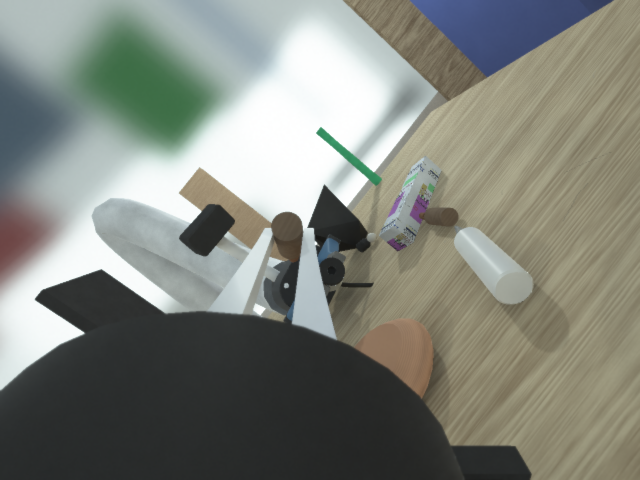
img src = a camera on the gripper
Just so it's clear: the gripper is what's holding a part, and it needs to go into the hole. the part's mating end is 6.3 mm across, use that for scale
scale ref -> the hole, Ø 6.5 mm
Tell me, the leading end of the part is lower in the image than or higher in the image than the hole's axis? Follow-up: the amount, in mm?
lower, 7.5 mm
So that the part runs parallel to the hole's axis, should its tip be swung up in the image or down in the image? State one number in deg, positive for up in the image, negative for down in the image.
0.0
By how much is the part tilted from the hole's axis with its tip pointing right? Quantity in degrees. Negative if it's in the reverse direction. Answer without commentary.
0.0
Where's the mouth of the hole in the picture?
(331, 270)
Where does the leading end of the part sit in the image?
(293, 257)
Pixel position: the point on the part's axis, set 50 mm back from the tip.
(287, 226)
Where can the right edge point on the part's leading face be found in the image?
(298, 257)
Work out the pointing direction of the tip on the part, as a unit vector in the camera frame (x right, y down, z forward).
[-0.01, 0.33, 0.95]
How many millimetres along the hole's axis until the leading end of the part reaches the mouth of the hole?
Hard to tell when looking along the axis: about 55 to 83 mm. A look from the side would help.
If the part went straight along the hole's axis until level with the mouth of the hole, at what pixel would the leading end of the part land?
(298, 280)
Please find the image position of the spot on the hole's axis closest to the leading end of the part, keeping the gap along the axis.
(335, 245)
